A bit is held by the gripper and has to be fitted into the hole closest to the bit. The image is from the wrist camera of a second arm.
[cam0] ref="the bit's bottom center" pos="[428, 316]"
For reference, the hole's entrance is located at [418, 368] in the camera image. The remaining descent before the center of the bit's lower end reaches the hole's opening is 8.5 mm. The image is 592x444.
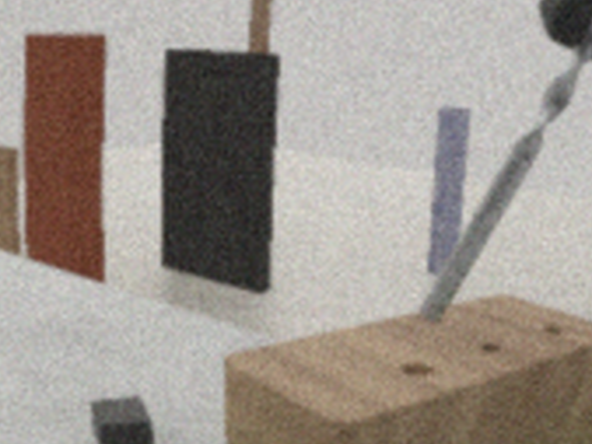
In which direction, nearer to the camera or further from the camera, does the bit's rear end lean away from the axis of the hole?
nearer
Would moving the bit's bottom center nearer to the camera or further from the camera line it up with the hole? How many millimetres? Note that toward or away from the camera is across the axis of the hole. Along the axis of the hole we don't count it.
0.5 mm further
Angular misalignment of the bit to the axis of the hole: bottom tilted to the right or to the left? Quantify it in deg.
23° left
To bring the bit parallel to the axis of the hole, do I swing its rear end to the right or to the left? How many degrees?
23° left
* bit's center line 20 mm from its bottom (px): [492, 206]
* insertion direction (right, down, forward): [-0.08, 0.97, 0.24]
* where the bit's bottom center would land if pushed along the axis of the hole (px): [425, 370]
